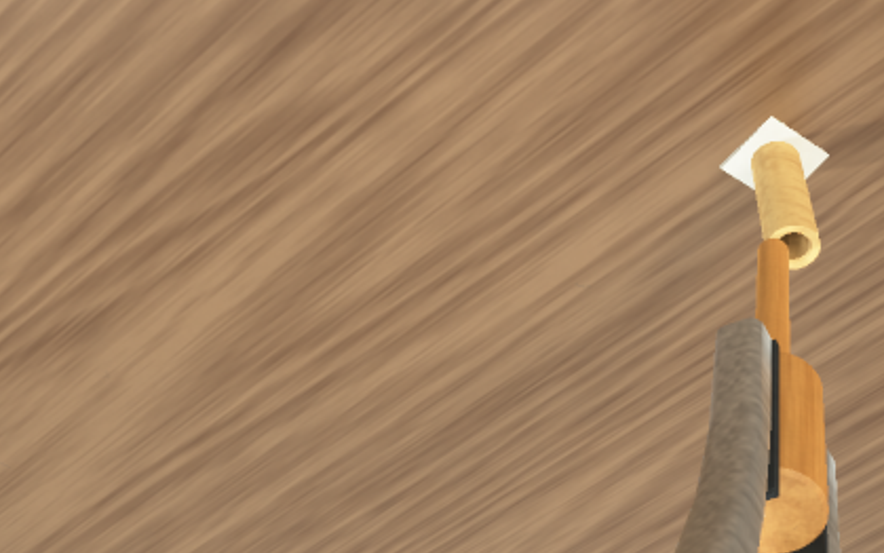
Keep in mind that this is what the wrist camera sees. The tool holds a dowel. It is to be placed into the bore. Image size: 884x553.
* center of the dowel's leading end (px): (773, 251)
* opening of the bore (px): (793, 247)
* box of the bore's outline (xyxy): [776, 234, 809, 261]
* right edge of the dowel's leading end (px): (788, 249)
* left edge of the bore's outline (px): (776, 251)
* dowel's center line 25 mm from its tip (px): (772, 360)
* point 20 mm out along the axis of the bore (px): (812, 342)

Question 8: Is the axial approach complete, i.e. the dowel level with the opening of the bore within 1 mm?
yes
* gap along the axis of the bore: 0.5 mm
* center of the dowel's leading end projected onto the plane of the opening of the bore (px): (772, 249)
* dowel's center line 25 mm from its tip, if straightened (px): (795, 374)

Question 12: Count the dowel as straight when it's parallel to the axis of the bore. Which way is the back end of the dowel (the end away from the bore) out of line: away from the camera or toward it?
Toward it

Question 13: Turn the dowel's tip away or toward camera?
toward

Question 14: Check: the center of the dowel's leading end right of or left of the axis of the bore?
left

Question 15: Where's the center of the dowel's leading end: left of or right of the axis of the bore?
left
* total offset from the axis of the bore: 3.0 mm
